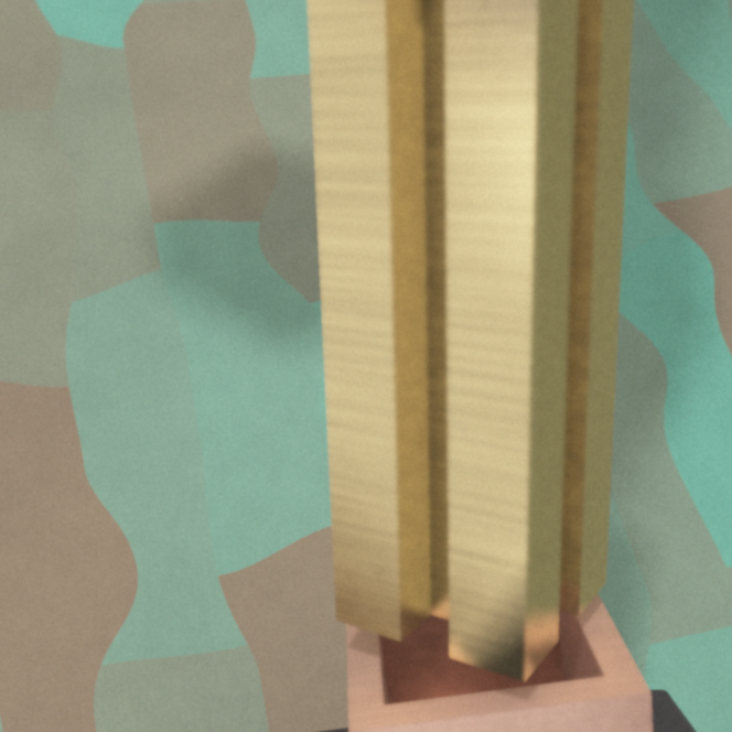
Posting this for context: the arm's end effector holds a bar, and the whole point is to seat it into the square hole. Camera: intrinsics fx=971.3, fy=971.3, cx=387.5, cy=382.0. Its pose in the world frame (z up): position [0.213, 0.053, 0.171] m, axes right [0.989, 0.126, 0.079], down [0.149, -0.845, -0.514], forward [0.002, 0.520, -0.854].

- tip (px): (475, 601)
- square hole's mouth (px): (478, 632)
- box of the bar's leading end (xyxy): [336, 539, 606, 682]
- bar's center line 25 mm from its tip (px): (475, 361)
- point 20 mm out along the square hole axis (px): (460, 448)
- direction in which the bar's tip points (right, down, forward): [0.03, 0.95, 0.30]
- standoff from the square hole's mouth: 3.6 mm
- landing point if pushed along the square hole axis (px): (478, 632)
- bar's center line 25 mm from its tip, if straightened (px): (451, 362)
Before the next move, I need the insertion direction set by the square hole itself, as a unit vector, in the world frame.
[0.25, -0.64, -0.72]
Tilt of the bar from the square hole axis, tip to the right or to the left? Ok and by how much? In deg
left, 5 degrees
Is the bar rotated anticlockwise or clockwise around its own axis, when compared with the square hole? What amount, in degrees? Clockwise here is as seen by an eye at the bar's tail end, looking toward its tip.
clockwise, 36 degrees
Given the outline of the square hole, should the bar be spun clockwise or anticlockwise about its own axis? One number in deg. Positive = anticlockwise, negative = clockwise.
36
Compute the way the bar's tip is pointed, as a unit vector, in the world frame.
[0.17, -0.65, -0.74]
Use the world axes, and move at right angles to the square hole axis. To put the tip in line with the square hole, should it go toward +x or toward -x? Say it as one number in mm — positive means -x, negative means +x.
0.0
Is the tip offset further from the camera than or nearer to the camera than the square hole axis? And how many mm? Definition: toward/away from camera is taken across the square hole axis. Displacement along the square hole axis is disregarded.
0.0 mm
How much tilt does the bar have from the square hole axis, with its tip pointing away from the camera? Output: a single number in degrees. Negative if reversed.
1
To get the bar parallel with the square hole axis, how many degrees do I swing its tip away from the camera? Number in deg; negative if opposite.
-1
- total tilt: 5 degrees
